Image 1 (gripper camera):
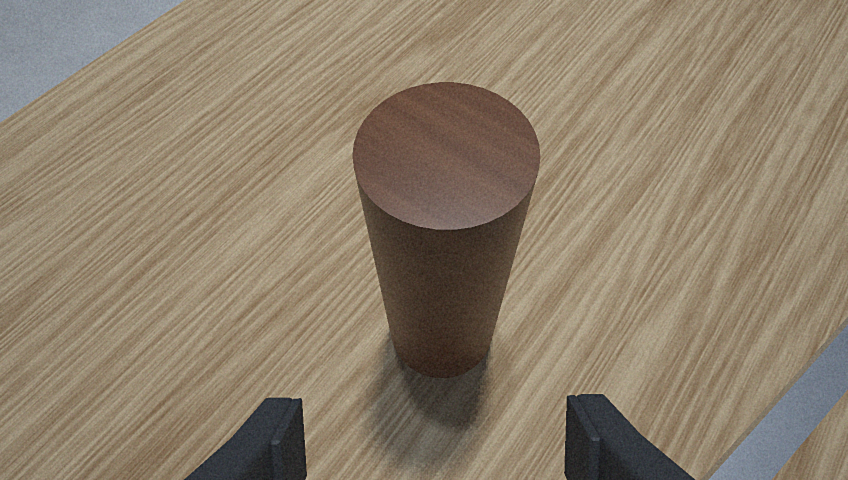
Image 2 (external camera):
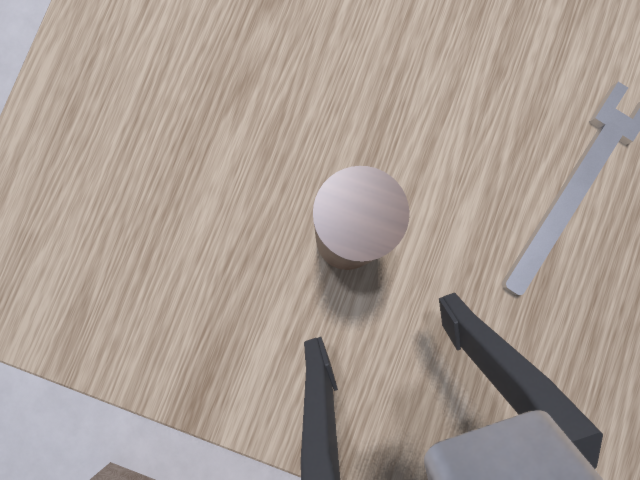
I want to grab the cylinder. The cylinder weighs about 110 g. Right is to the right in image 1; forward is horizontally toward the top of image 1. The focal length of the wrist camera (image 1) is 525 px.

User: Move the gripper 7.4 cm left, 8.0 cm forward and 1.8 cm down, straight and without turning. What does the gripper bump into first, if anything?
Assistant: The cylinder

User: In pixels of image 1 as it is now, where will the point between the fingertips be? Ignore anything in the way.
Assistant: (221, 204)

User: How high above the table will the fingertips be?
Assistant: 6.5 cm

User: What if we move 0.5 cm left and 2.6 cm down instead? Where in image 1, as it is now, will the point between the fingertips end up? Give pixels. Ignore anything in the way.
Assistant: (416, 451)

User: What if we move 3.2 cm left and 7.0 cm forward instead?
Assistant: (328, 198)
